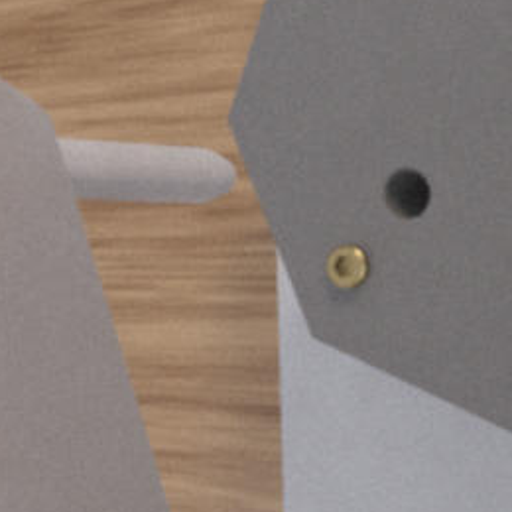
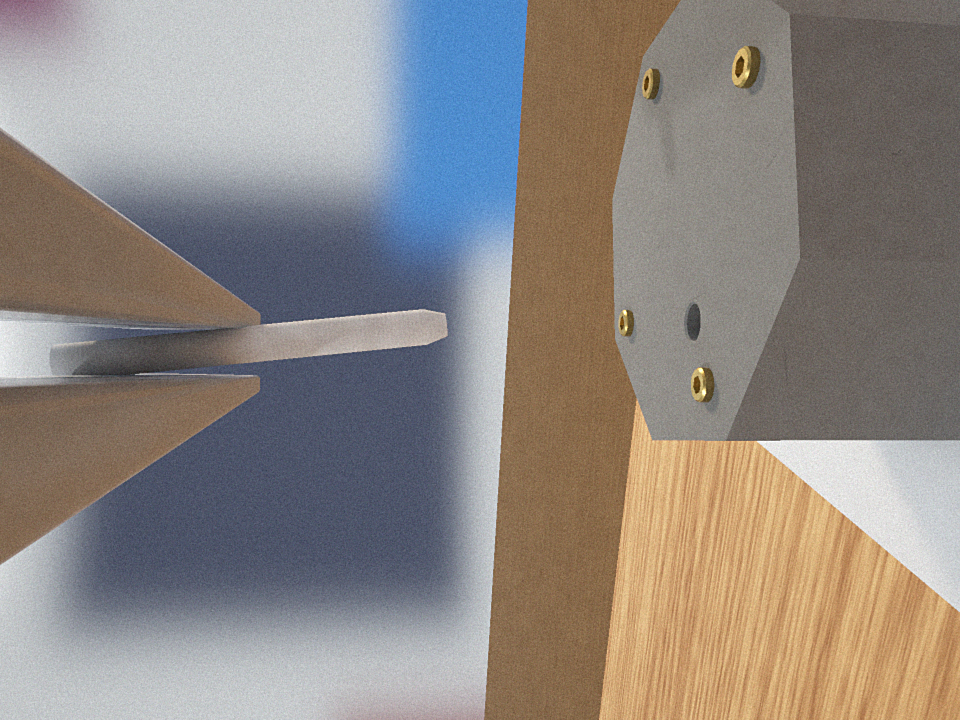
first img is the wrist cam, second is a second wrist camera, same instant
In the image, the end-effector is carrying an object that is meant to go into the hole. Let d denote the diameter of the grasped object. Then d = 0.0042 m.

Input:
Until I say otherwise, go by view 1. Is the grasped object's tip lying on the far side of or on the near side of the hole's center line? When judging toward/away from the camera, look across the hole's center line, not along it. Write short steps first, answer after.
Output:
View 1: tip at x=221, y=176, hole at x=406, y=194
View 2: tip at x=446, y=324, hole at x=692, y=322
Let g be the gap along the axis, d the offset away from view 1's camera, and s the offset downward in view 1
s ≈ 0.4 mm
In view 1 it looks 14.1 mm out along the axis: 0.44 g + 0.9 d = 14.1
In view 2 it looks 28.4 mm out along the axis: 0.92 g + 0.15 d - 0.35 s = 28.4
Solving: g = 30.9 mm, d = 0.5 mm
=> Far side
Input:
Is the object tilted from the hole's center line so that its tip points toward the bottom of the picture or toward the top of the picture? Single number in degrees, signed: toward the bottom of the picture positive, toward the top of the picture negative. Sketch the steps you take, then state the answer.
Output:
Tip at x=221, y=176
10 mm back along its center line: x=137, y=172
If it were straight, that would be at x=148, y=167
The difference has a component of 6.0 px toward the bottom of the picture
At about 13.55 px/mm, that's 6.0 / 13.55 = 0.4 mm
Its tail end leans asin(0.4 / 10) = 2° that way, so its tip points toward the top of the picture
=> -2
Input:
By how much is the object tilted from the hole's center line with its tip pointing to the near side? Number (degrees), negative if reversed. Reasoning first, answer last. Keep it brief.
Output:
If it were straight, the object would be seen about 33° from end-on
It's seen about 39° from end-on
Its tail end leans 39 - 33 = 6° to the far side, so its tip points to the near side
=> 6
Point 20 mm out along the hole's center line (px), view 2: x=534, y=319
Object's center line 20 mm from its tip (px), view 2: x=275, y=341
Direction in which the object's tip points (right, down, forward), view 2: [0.99, -0.10, 0.12]
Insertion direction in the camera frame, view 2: [0.99, 0.01, 0.12]
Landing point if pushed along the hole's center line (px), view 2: x=692, y=329
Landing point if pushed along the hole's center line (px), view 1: x=398, y=197
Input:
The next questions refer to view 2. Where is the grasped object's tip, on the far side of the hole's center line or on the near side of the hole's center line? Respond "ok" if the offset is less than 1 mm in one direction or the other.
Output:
ok
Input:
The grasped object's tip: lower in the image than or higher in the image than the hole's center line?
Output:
Lower
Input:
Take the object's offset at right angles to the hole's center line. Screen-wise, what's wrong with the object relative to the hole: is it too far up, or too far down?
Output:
It's too far down on the screen.
